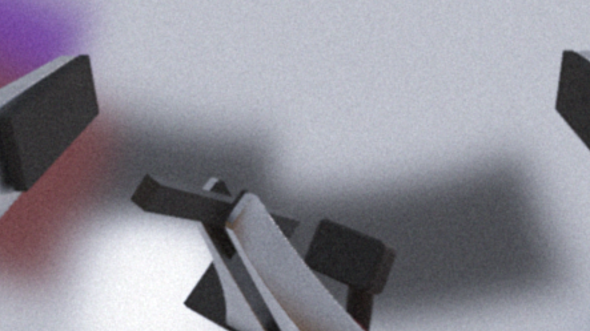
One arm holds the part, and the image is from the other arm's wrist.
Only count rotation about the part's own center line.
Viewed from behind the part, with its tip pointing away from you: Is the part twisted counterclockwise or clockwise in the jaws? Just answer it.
Counterclockwise
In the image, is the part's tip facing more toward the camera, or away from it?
Toward
